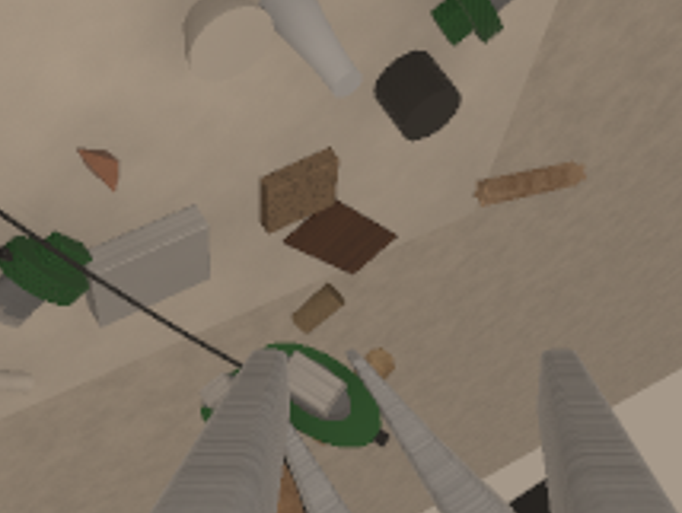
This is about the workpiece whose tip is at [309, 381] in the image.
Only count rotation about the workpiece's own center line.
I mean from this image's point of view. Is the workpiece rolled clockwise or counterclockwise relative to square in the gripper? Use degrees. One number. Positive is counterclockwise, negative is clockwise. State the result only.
23
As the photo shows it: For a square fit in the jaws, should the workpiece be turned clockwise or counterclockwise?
clockwise
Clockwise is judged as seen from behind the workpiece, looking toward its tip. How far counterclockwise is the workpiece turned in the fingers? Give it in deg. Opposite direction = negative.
-23
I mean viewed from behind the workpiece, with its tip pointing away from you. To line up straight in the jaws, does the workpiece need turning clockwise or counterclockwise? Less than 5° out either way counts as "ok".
counterclockwise
